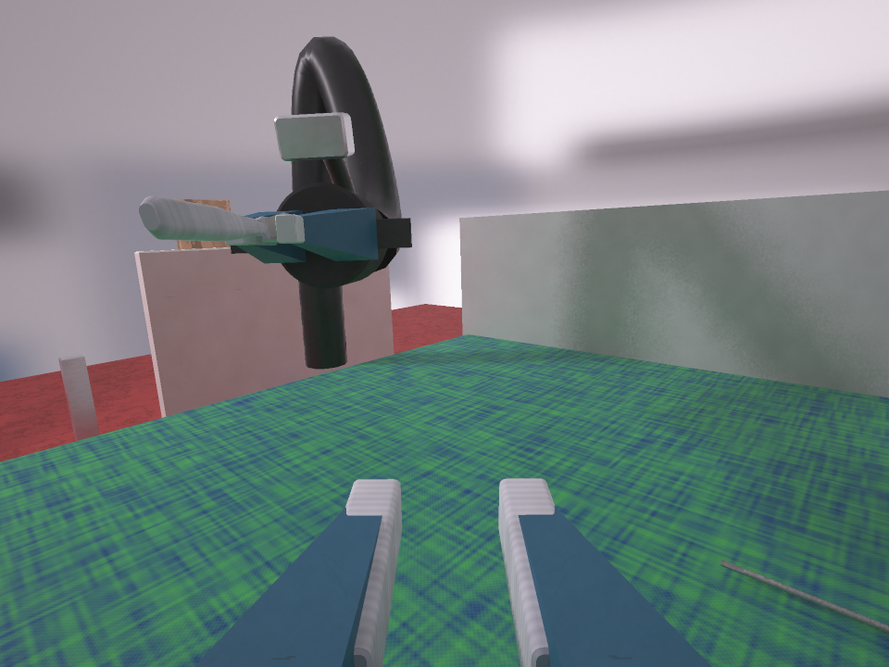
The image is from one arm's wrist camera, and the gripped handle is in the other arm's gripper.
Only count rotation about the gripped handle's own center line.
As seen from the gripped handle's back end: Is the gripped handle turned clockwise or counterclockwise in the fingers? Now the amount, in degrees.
15 degrees clockwise

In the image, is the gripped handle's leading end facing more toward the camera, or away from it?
toward

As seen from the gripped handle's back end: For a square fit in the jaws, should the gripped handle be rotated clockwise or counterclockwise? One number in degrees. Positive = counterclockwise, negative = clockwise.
+15
